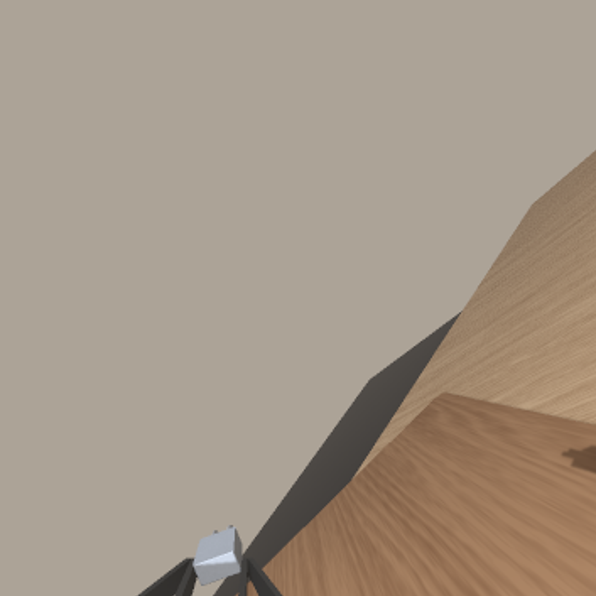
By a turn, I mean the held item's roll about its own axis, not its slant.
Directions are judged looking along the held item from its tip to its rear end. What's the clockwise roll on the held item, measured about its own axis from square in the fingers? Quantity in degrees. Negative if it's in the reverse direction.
20

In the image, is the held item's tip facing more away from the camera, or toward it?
Away

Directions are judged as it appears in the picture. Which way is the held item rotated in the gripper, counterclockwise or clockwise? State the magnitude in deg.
Counterclockwise, 20°
